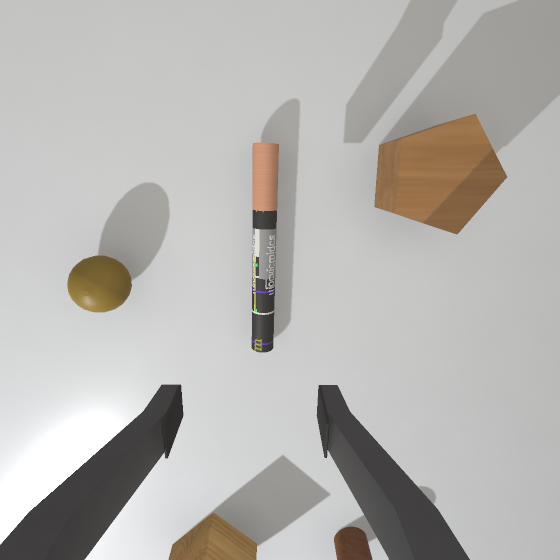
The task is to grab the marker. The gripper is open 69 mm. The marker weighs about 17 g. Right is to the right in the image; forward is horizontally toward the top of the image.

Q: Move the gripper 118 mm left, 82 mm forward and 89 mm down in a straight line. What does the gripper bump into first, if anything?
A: The ball
